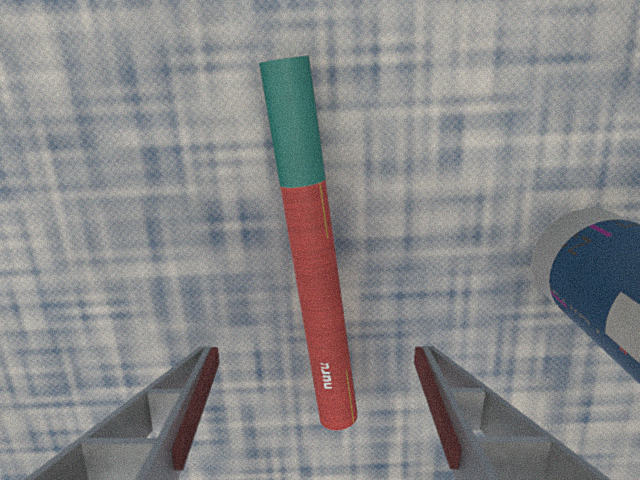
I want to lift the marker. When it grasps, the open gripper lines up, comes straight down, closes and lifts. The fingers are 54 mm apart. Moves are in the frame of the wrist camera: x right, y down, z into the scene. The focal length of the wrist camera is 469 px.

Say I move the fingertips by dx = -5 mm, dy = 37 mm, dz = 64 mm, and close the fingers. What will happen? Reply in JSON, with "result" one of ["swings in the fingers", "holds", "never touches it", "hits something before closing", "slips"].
{"result": "holds"}

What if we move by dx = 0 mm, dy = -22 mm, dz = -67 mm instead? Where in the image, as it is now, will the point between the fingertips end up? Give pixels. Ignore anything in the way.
(313, 311)

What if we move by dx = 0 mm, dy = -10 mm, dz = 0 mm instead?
(316, 318)

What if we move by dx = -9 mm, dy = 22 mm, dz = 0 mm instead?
(285, 433)
